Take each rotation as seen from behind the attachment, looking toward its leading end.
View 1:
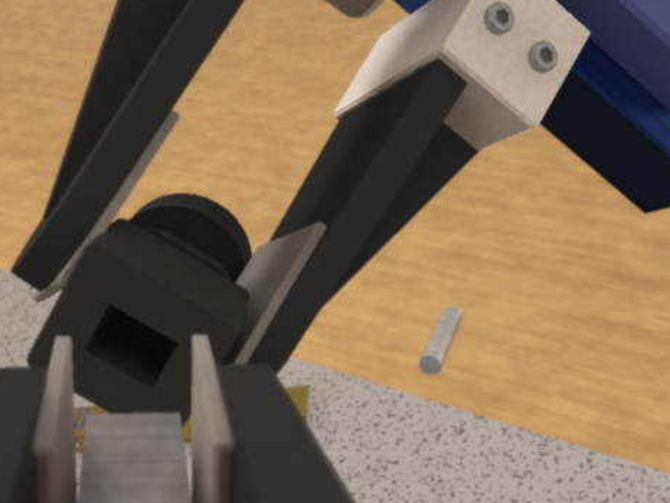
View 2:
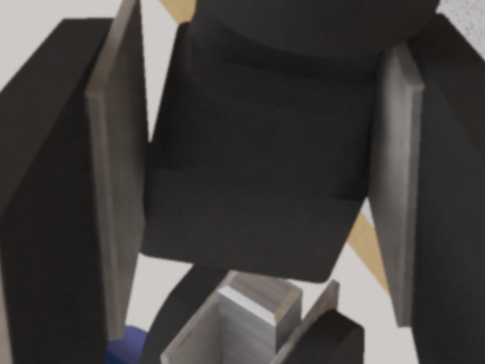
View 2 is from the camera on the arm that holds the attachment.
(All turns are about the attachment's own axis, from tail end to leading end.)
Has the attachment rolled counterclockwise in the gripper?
no
